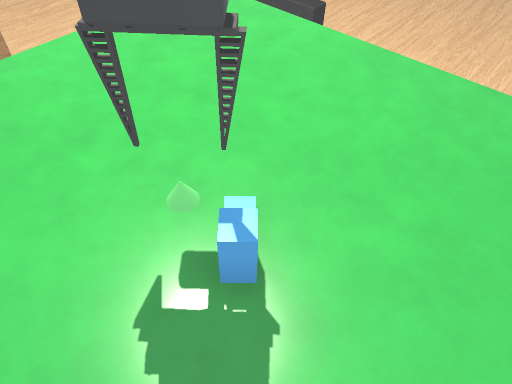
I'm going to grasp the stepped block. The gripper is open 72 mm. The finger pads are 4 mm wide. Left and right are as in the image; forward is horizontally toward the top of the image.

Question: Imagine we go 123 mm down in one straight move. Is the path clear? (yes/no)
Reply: no
